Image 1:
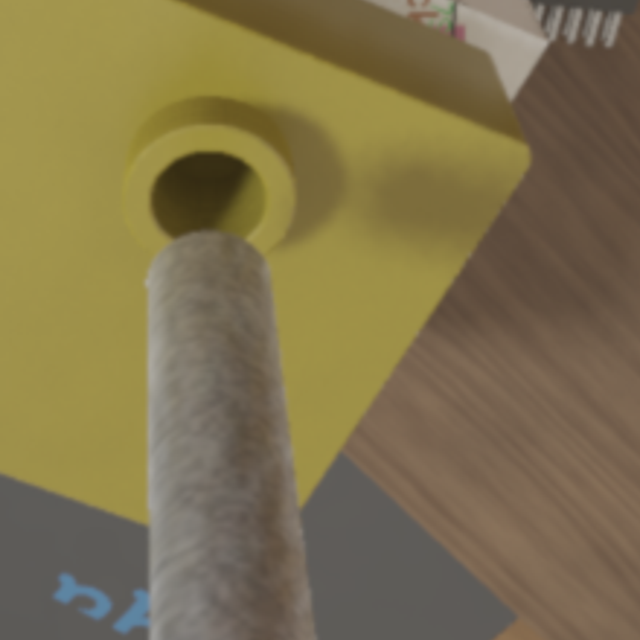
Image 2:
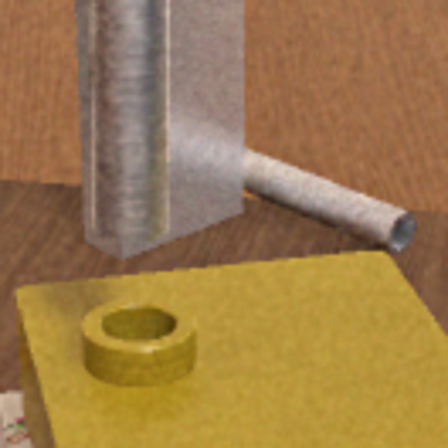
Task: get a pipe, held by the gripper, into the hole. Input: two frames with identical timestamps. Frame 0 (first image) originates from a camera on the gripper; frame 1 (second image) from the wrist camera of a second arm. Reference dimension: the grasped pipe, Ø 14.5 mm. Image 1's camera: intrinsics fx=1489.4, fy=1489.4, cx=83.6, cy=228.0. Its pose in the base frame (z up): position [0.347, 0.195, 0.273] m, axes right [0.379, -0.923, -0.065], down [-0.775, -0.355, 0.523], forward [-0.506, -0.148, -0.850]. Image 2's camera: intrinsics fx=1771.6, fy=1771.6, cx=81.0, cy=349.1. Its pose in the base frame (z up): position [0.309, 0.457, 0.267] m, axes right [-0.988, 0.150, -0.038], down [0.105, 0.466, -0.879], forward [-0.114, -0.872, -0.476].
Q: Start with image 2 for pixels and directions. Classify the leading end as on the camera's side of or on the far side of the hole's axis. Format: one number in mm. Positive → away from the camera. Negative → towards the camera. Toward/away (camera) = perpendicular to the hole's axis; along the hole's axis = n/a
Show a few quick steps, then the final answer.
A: Image 2: leading end at (130, 228), hole at (138, 322)
Image 1: leading end at (209, 282), hole at (208, 202)
Let g be the gap along the axis, d the offset away from image 2's camera, and s the offset to the right in image 2
s ≈ -1.1 mm
In image 2 it looks 17.9 mm out along the axis: 0.89 g + 0.46 d = 17.9
In image 1 it looks -0.1 mm across the axis (right is positive): 0.82 d - 0.57 s = -0.1
Solving: g = 20.6 mm, d = -0.9 mm
Answer: -0.9

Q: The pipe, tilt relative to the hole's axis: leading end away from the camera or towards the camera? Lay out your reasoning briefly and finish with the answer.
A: Leading end at (130, 228)
30 mm back along its center line: (129, 75)
If it were straight, that would be at (126, 78)
The difference has a component of 3.0 px away from the camera
At about 1.87 px/mm, that's 3.0 / 1.87 = 1.6 mm
Its tail end leans asin(1.6 / 30) = 3° that way, so its leading end points towards the camera
Answer: Towards
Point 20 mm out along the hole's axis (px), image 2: (136, 229)
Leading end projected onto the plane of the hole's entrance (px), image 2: (133, 324)
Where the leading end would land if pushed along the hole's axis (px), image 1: (208, 193)
